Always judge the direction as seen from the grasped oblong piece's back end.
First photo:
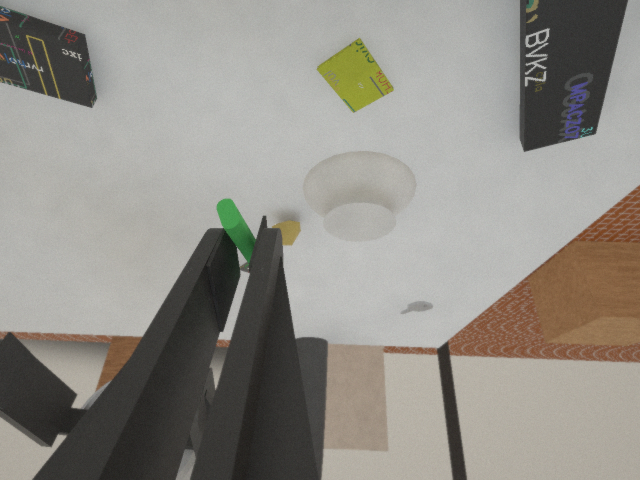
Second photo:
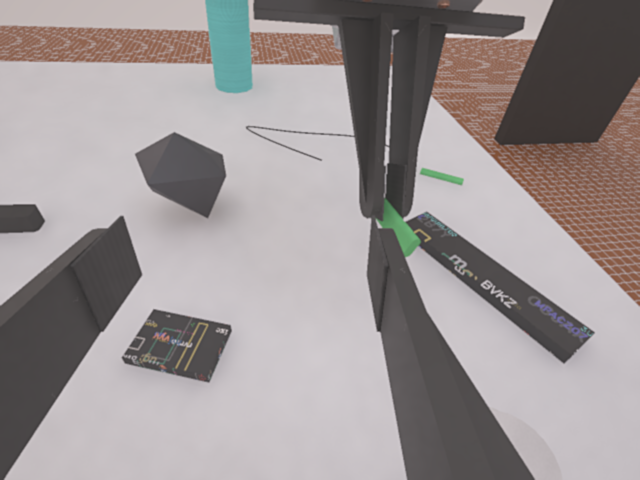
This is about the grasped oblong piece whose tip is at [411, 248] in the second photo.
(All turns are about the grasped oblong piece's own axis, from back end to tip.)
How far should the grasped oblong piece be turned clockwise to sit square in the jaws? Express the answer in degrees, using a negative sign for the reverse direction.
23
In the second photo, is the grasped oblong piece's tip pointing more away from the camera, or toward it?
toward
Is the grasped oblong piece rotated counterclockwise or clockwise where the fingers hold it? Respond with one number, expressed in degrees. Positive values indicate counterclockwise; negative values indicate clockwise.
23
